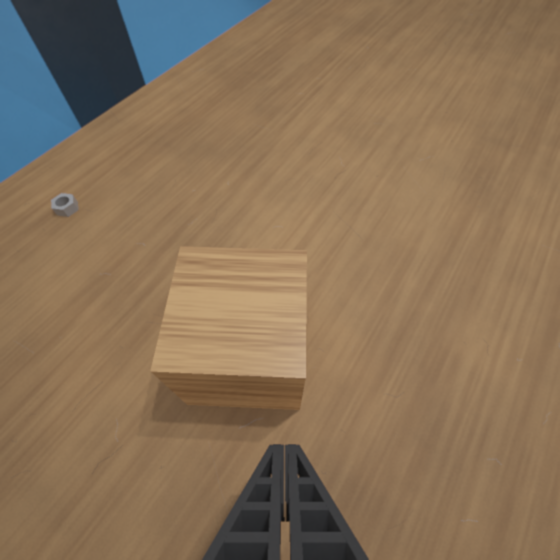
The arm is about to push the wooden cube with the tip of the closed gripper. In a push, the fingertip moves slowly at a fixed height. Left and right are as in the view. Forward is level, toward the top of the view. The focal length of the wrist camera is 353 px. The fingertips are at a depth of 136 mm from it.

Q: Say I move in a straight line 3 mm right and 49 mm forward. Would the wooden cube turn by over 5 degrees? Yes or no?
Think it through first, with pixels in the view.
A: The push goes from (284, 452) to (291, 334).
In the view, it goes mostly up.
The center of mass is at (243, 332). Projected to the push's height, it's at (237, 310).
The push's line passes right of the center of mass.
Pushing up, right of the center of mass, turns it counterclockwise.
Answer: Yes
